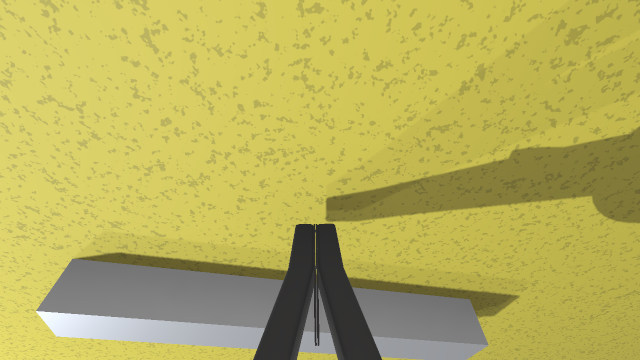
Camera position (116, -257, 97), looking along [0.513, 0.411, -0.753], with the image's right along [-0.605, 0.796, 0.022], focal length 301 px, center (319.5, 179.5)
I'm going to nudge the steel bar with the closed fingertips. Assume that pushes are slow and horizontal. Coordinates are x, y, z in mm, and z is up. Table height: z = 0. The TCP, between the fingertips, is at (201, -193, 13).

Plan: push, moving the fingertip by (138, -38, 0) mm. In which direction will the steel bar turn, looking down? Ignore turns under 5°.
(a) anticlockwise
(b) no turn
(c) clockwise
a
